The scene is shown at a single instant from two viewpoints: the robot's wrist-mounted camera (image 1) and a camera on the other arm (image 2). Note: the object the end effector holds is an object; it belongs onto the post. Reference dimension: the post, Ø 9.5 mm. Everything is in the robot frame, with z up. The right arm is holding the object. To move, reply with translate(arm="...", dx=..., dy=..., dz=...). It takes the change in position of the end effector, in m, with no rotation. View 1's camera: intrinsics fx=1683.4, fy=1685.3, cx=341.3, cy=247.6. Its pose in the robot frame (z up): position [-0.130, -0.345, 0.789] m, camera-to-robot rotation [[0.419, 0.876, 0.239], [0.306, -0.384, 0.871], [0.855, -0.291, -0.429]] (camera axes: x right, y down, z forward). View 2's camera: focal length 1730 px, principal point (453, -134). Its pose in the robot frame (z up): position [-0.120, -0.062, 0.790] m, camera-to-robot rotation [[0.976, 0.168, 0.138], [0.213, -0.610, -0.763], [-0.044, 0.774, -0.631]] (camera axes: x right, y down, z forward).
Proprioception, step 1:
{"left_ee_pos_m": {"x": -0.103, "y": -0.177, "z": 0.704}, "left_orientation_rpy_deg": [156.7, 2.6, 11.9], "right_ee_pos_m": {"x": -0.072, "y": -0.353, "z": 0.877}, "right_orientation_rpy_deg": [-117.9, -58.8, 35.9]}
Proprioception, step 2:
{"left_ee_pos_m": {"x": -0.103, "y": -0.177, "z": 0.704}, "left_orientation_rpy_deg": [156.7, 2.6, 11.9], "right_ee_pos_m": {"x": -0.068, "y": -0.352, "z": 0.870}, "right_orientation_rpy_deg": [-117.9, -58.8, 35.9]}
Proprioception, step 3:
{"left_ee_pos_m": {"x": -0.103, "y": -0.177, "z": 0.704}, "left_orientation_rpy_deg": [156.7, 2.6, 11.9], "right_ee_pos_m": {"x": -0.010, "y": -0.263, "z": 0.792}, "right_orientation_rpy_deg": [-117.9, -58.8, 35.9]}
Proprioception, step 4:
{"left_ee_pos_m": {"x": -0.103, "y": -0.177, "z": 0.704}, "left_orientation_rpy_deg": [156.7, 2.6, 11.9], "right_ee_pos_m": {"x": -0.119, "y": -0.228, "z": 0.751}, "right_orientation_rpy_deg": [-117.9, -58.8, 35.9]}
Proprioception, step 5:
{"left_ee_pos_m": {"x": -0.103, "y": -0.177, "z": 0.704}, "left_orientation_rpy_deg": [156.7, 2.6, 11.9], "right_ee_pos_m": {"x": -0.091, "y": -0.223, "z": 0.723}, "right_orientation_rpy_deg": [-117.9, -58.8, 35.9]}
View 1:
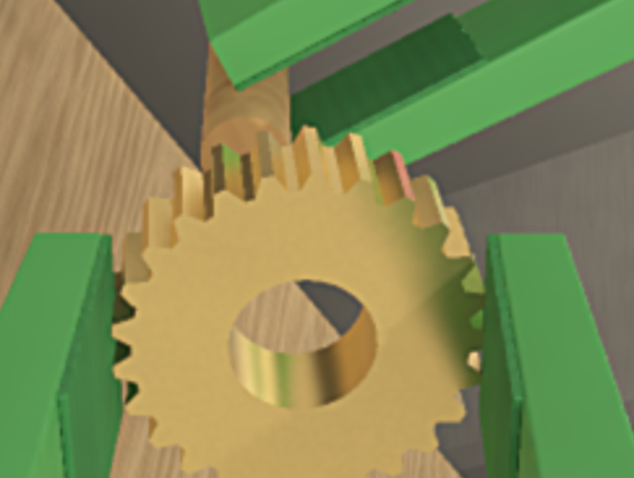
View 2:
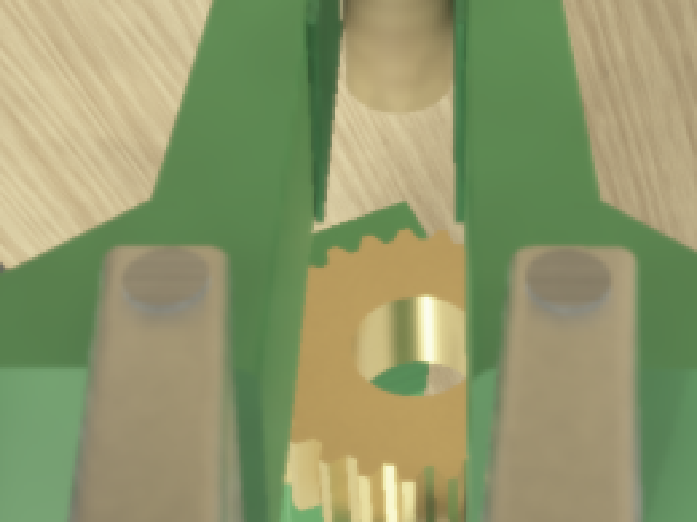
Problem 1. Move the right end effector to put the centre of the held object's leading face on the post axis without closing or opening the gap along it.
translate(arm="right", dx=-0.001, dy=-0.002, dz=-0.004)
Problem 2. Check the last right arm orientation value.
[-117.9, -58.8, 35.9]
